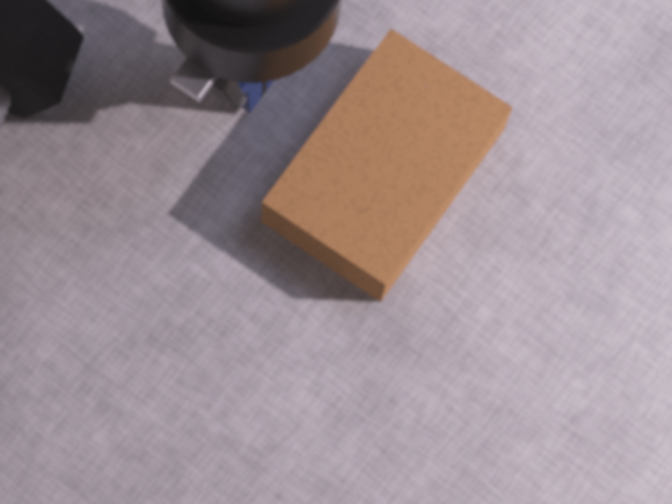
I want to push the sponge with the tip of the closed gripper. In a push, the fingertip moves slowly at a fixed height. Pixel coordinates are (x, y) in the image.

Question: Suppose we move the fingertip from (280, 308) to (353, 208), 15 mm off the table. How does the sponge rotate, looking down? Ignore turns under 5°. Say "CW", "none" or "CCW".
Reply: none

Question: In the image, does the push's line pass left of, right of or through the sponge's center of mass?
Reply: Through it

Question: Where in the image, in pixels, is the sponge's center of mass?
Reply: (385, 164)
